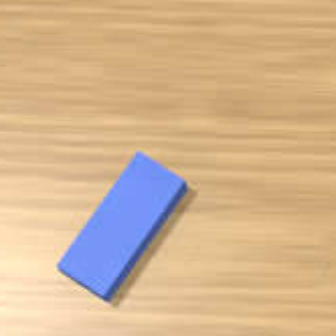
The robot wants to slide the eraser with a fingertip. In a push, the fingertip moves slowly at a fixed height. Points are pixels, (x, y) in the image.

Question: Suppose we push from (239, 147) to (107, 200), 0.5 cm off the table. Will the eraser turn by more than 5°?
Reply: Yes.
